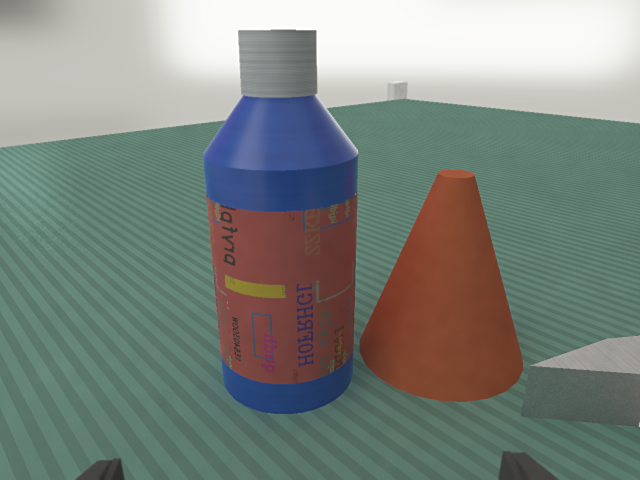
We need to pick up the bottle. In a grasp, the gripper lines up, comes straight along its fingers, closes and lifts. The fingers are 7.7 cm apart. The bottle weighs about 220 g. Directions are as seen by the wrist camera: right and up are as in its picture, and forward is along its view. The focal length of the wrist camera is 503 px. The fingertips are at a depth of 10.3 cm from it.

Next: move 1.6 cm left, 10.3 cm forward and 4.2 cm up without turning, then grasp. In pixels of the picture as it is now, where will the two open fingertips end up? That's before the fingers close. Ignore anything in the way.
(183, 253) and (372, 251)

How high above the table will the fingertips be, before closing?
6.0 cm

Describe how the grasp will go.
It's held firmly, and lifts cleanly.
